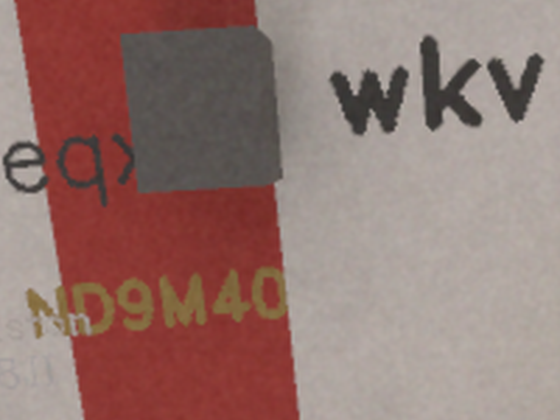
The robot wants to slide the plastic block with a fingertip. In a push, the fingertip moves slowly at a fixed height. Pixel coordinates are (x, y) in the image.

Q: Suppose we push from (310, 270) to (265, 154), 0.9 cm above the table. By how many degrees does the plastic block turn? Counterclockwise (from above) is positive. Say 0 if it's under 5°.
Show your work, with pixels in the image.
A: In the image, it goes mostly up.
The center of mass is at (208, 113). Projected to the push's height, it's at (214, 113).
The push's line passes right of the center of mass.
Pushing up, right of the center of mass, turns it counterclockwise.
Answer: 8
